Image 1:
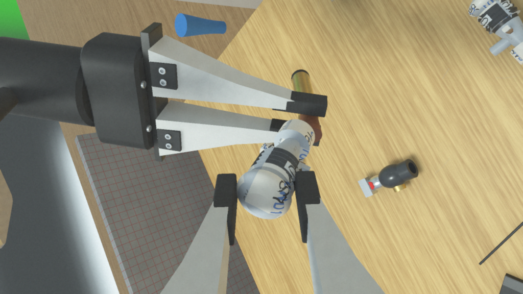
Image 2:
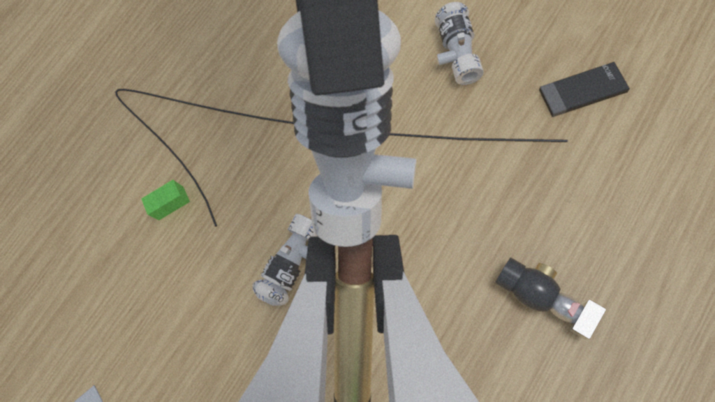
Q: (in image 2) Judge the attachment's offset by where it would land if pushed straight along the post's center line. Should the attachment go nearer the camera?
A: No
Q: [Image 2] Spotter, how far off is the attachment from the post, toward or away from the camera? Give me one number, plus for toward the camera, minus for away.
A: +10.8 mm
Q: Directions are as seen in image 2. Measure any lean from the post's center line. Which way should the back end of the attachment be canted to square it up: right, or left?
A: It should be canted right.
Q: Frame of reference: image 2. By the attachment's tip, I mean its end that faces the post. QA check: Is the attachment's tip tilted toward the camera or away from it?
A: The tip is tilted 22° away from the camera.
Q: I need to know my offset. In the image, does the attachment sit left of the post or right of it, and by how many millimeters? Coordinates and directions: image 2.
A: Left of it, 3.0 mm
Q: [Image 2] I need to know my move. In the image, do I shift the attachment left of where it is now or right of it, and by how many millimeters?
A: Right of it, 3.0 mm
